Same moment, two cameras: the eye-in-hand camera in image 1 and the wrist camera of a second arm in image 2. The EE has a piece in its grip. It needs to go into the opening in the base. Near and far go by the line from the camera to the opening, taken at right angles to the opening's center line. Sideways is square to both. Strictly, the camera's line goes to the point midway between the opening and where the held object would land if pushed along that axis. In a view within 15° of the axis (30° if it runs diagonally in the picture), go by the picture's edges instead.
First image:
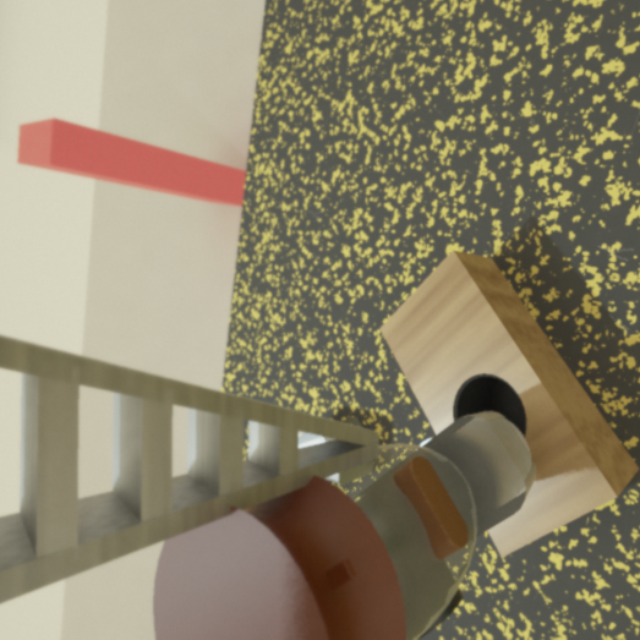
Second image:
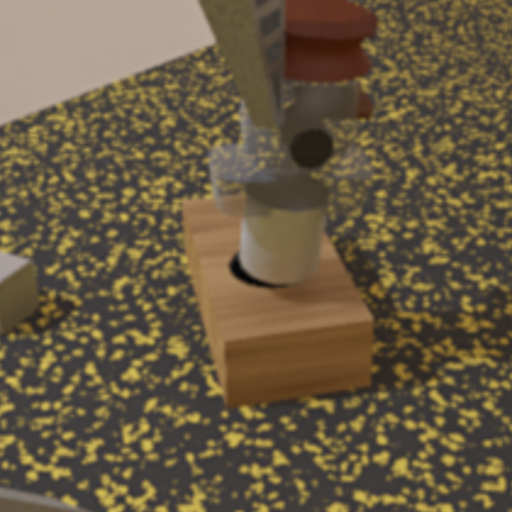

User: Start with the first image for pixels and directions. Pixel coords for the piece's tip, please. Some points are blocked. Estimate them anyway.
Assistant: (492, 455)
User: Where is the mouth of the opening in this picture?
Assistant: (487, 417)
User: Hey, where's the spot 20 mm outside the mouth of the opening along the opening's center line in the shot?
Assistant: (449, 431)
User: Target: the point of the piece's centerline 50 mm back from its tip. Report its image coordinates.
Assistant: (386, 534)
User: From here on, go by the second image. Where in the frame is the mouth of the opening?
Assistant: (271, 264)
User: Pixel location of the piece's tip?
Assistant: (278, 261)
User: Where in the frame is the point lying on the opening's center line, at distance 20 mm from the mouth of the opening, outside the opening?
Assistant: (270, 210)
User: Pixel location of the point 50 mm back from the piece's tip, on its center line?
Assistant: (298, 117)
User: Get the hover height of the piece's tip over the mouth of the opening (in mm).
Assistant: 7.8 mm
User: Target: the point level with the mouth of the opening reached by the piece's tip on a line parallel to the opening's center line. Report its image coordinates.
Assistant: (278, 282)
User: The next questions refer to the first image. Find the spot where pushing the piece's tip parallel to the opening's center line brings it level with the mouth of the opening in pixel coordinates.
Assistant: (505, 448)
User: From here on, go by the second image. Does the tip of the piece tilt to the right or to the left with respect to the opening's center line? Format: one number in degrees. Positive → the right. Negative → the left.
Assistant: -6.7
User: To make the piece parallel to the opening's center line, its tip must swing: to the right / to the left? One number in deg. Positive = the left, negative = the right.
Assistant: -6.7
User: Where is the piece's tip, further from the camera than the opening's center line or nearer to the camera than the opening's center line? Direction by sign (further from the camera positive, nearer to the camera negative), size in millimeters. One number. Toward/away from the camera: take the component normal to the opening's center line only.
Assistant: -10.8
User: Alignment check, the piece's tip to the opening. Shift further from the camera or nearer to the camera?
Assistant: further
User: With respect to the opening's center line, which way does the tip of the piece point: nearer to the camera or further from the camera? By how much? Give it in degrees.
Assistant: further, 3.4 degrees
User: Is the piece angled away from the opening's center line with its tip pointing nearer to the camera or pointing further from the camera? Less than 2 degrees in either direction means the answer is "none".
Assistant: further
